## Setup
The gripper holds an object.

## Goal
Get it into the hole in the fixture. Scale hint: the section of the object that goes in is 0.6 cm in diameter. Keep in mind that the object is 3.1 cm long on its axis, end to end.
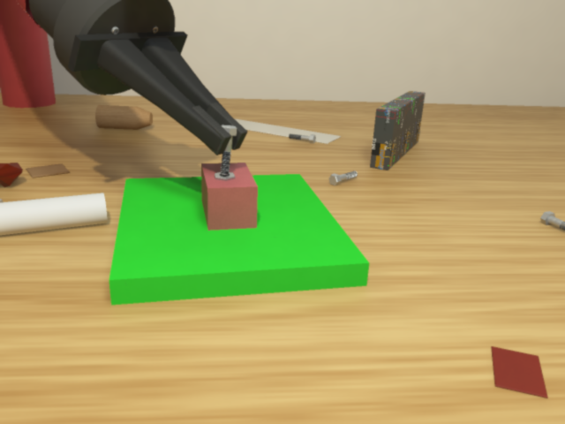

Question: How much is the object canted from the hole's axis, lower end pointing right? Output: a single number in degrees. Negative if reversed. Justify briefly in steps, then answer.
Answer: Lower end at (224, 174)
30 mm back along its center line: (228, 127)
If it were straight, that would be at (224, 128)
The difference has a component of 4.1 px right
At about 1.6 px/mm, that's 4.1 / 1.6 = 2.6 mm
Its tail end leans asin(2.6 / 30) = 5° that way, so its lower end points left
So: -5
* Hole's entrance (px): (224, 174)
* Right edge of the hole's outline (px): (230, 174)
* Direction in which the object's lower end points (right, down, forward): [-0.11, 0.96, 0.27]
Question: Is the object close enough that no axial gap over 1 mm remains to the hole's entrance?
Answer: Yes
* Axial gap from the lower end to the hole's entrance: 0.5 mm
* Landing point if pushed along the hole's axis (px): (224, 174)
